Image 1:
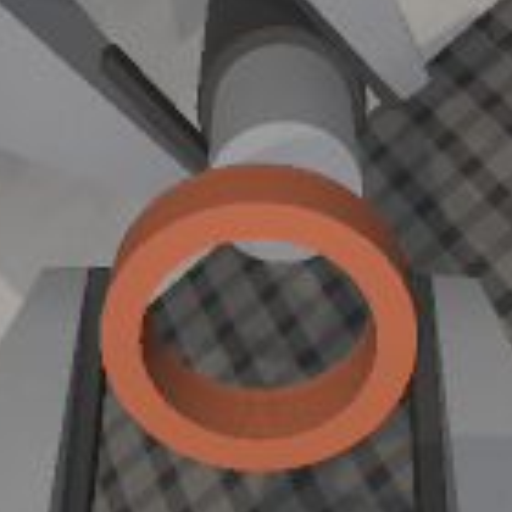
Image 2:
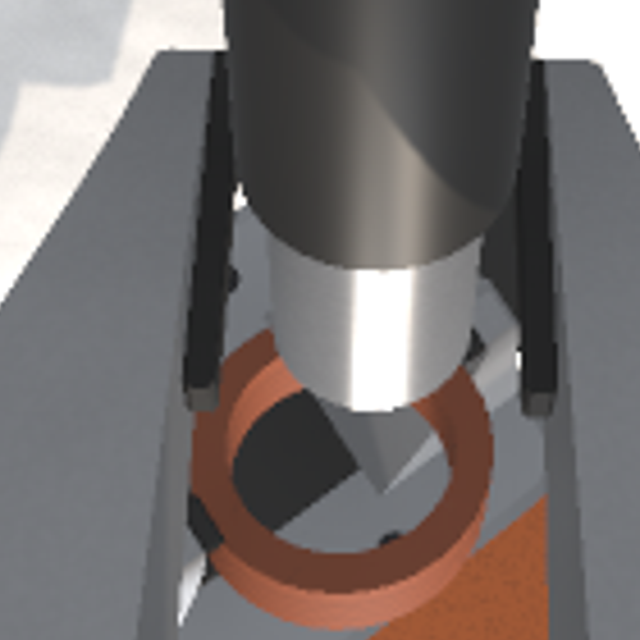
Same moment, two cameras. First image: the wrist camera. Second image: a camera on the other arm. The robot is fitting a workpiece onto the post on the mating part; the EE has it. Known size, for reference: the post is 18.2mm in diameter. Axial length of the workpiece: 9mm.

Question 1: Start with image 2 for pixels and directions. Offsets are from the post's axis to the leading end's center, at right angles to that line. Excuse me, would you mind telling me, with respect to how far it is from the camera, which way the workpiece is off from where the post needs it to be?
Too near the camera

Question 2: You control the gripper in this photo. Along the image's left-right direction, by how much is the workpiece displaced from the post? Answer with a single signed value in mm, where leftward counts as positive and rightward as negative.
+2.8 mm

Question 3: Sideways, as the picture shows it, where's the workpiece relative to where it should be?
Too far left

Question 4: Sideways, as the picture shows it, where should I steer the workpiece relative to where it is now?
Further right
